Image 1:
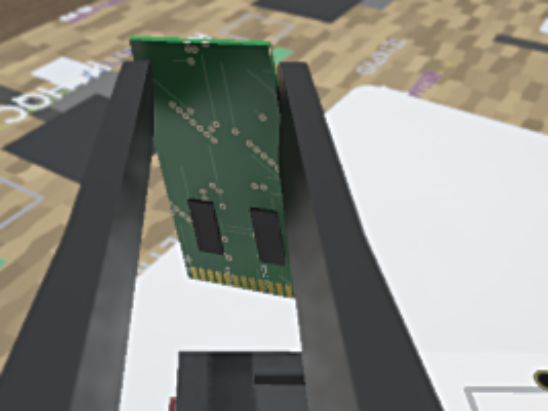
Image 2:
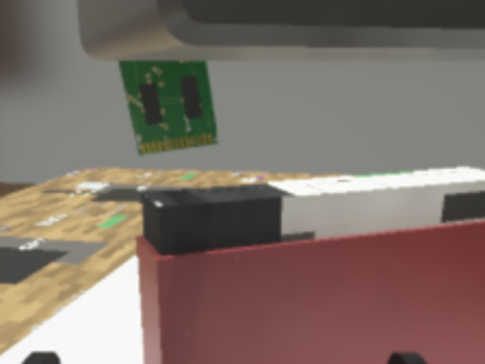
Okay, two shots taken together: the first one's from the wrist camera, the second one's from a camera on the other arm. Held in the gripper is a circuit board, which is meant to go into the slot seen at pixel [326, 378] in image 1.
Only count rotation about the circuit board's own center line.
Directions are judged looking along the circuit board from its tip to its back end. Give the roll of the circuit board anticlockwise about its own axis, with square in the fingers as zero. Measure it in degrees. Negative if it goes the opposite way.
23
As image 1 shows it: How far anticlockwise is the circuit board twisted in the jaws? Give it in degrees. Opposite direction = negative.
-23
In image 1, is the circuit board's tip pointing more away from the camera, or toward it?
Away
